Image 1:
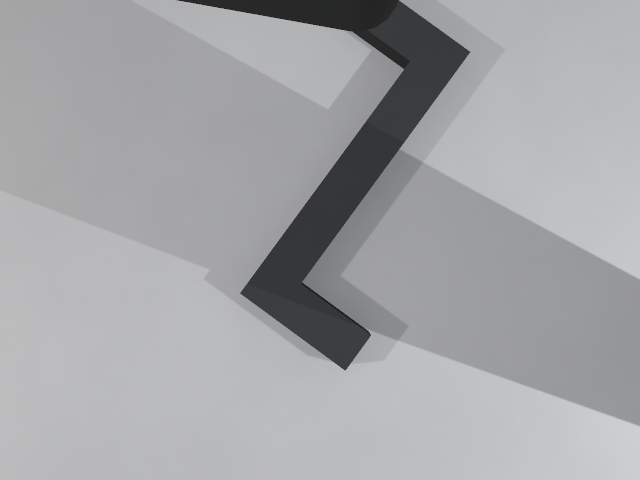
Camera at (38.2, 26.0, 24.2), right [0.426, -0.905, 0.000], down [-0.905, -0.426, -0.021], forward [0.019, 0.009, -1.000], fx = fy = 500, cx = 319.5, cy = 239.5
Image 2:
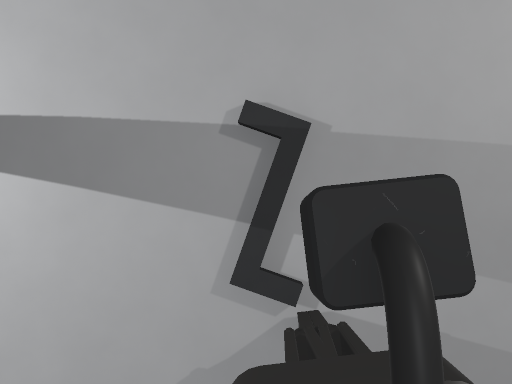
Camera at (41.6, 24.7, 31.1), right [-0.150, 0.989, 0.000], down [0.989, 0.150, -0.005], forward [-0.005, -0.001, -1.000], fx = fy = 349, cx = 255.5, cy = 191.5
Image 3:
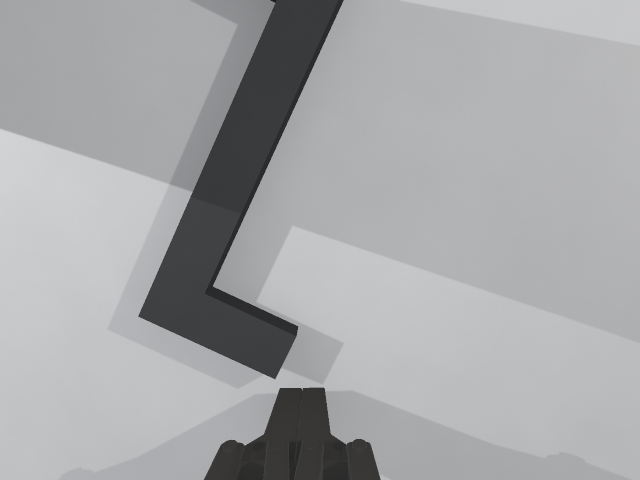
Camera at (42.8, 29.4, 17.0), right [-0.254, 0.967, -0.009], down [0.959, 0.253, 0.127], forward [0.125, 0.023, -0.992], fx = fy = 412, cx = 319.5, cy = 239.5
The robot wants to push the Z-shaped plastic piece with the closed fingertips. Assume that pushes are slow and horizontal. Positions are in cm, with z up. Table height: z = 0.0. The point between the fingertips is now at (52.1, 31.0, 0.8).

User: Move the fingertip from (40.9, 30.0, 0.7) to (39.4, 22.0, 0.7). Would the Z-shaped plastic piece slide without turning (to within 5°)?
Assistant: No
